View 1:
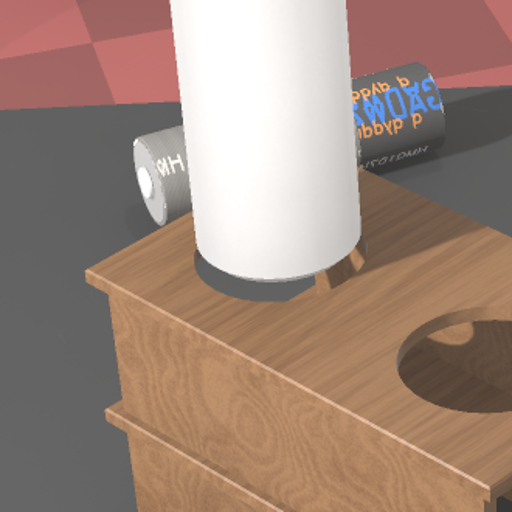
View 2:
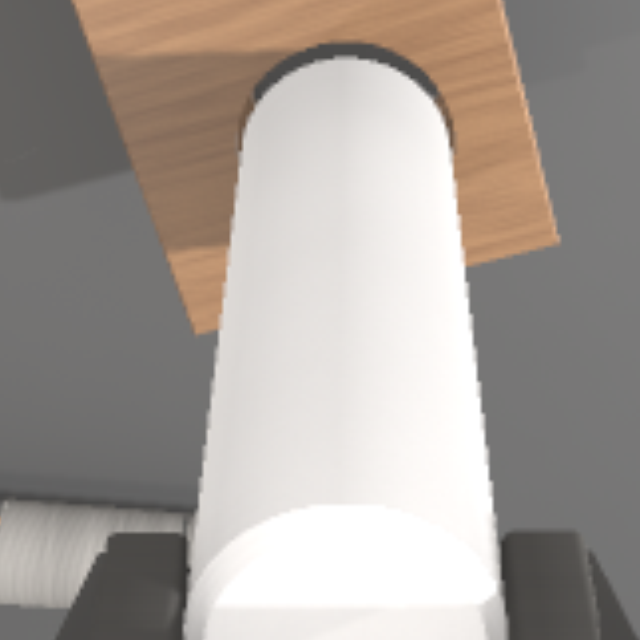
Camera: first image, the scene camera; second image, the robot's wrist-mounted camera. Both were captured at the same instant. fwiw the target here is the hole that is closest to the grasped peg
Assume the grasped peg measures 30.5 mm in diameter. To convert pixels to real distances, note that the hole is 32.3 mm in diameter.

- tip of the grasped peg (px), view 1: [279, 242]
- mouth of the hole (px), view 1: [280, 253]
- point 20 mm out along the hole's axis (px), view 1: [271, 160]
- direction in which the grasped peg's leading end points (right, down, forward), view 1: [0.07, 0.81, 0.58]
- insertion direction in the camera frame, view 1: [0.08, 0.81, 0.59]
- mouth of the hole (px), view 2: [345, 146]
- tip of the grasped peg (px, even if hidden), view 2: [345, 152]
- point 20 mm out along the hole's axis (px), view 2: [346, 203]
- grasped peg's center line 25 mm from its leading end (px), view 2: [345, 225]
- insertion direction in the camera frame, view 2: [0.01, -0.53, 0.85]
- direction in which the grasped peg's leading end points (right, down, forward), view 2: [0.01, -0.53, 0.85]
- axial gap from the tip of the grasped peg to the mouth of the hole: 2 mm
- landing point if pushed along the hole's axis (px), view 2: [345, 146]
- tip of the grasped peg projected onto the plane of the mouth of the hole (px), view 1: [280, 253]
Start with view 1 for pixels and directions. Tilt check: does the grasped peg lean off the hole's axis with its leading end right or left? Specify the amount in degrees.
0°
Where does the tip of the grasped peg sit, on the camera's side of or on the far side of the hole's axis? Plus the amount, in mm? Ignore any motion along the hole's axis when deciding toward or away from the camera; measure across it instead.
0 mm
